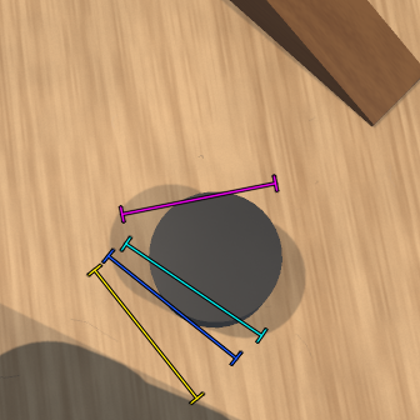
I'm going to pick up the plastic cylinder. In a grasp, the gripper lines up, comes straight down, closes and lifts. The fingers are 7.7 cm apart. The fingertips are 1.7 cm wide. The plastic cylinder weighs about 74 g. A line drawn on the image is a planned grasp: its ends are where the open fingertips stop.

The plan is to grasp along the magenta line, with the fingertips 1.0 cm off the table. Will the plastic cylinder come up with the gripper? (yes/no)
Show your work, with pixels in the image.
Open fingertips: [122, 214] and [275, 183]
Way in: clear.
The fingers overlap it by 1.8 cm from their tips.
They meet a corner or a slope.
That's too steep for friction to hold.
Answer: no
